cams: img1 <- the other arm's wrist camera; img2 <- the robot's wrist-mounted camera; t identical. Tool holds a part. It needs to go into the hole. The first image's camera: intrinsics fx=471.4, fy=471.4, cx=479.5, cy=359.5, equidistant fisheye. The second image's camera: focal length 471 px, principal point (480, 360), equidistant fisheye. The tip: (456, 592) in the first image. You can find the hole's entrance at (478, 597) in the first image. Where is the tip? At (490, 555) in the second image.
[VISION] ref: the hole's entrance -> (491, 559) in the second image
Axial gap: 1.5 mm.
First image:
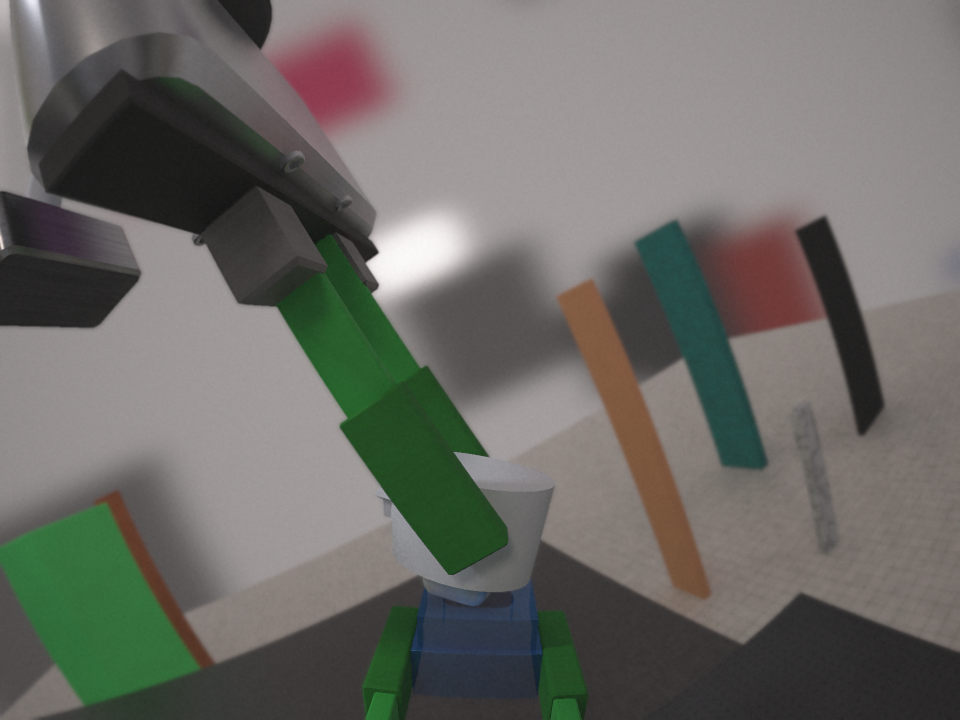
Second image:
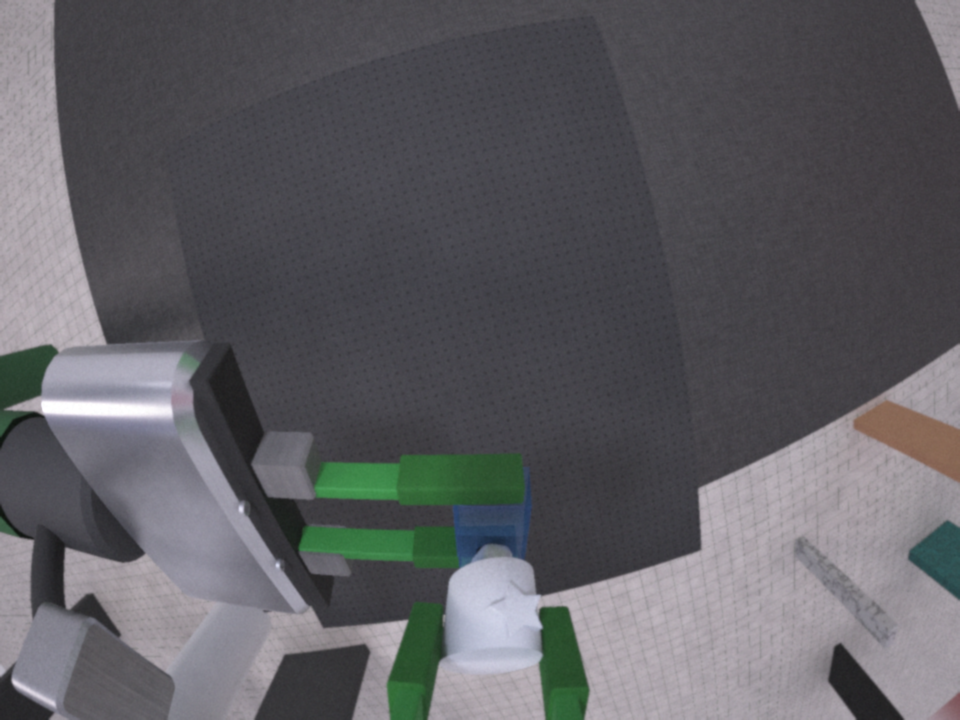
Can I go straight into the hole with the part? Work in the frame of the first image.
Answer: Not yet. Swing the part's rear end 5° to the left, pivoting on its tip. Turn it 20° anticlockwise, as seen from its rear end. Shift the part 5 mm to the right. Then slide it straight in.
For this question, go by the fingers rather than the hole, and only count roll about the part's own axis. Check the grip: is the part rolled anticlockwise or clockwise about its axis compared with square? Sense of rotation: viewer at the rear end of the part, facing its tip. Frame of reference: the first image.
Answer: clockwise
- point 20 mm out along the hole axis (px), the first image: (480, 523)
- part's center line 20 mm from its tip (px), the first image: (464, 517)
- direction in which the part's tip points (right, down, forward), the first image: [-0.11, 0.99, 0.05]
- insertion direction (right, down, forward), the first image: [-0.03, 1.00, 0.05]
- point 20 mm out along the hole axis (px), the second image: (491, 621)
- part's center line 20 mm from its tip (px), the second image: (489, 620)
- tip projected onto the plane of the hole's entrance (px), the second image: (490, 550)
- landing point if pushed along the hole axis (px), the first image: (456, 597)
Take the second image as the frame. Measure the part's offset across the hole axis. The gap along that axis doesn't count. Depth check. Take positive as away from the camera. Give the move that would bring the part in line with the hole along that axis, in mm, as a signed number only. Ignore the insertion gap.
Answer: +5
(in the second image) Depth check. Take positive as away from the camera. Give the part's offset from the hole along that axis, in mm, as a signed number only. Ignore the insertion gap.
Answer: -5
